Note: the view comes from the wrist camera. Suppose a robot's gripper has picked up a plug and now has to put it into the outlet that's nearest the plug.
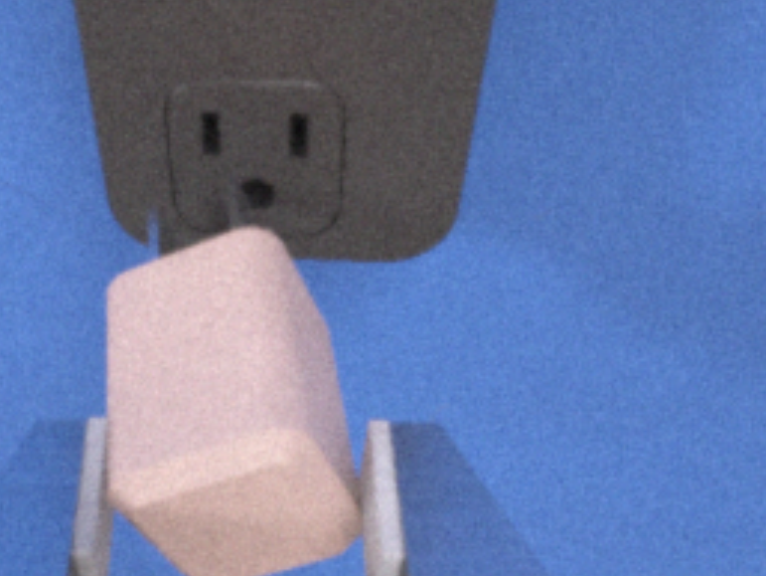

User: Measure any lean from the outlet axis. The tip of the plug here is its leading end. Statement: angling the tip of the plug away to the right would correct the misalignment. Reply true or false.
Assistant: true

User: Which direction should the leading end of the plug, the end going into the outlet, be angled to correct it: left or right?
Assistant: right

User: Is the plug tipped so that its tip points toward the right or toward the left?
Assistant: Its tip points toward the left.

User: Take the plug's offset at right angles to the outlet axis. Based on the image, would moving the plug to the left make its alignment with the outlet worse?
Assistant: Yes

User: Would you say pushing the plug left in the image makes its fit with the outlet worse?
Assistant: Yes

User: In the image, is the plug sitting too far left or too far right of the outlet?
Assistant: Left

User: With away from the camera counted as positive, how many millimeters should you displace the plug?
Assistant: -11 mm

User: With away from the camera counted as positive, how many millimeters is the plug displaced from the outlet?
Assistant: 11 mm

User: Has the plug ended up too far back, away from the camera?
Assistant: Yes

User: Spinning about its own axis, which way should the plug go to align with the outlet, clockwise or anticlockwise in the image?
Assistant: It should go clockwise.

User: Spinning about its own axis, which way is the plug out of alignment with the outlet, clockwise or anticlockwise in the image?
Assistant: It's out anticlockwise.
